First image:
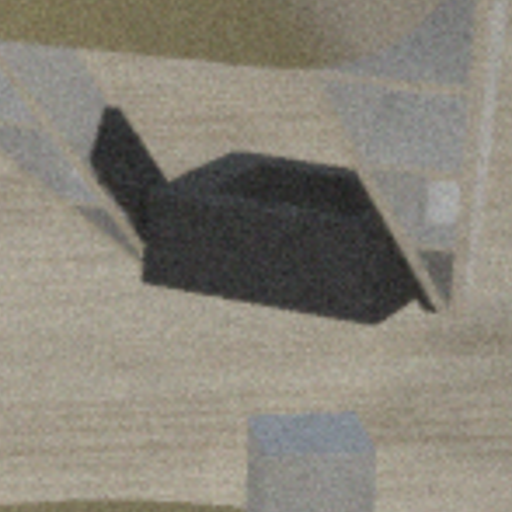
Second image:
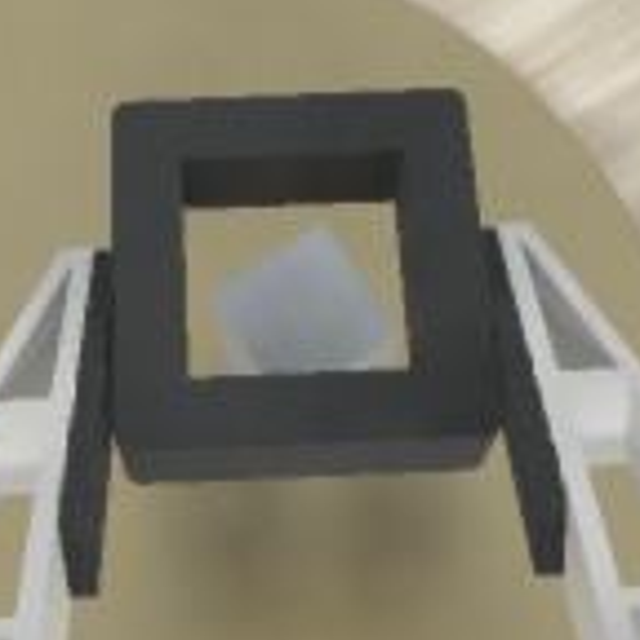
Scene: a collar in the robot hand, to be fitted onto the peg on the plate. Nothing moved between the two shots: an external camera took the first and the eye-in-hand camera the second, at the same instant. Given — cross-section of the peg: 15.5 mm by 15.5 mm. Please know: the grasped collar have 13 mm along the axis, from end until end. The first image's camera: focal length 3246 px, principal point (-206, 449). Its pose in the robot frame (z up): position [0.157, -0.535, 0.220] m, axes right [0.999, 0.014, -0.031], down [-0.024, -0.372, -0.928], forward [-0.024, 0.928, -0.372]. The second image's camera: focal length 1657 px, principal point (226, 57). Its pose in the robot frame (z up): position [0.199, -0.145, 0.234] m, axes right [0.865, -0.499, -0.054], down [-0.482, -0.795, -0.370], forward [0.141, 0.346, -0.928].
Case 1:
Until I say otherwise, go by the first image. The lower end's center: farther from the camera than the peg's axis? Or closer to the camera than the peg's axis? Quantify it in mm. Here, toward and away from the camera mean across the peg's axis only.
closer, 4 mm
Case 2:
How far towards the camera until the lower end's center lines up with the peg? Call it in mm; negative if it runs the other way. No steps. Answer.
-4
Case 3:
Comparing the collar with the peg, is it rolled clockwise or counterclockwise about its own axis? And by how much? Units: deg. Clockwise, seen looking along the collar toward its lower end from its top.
clockwise, 30°
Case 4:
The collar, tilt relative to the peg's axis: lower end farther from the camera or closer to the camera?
closer
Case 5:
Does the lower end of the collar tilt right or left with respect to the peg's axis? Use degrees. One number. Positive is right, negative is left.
-4
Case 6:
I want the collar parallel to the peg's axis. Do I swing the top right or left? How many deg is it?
left, 4°
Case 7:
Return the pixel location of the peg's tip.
(311, 433)
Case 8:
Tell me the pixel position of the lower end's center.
(298, 279)
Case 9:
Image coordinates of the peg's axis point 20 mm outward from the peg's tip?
(315, 299)
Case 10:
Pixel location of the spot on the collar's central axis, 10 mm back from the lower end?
(305, 208)
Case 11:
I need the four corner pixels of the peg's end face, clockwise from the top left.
(247, 415), (355, 411), (376, 451), (266, 456)
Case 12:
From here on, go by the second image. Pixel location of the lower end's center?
(295, 305)
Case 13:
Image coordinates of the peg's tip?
(304, 313)
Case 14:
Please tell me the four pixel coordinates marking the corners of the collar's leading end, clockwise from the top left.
(120, 155), (450, 141), (487, 470), (123, 486)
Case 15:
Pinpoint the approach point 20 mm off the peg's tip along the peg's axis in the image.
(302, 269)
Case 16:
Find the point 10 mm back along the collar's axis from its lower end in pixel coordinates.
(297, 270)
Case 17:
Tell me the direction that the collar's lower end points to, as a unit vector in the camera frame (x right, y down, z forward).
[0.01, 0.46, 0.89]
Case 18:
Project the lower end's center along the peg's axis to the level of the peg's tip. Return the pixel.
(298, 355)
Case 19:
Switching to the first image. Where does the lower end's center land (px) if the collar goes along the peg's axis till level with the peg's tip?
(293, 443)
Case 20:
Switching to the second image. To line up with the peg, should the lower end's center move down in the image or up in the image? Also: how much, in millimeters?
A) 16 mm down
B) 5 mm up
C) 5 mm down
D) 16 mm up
B
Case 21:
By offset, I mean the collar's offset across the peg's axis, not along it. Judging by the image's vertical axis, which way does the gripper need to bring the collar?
Up
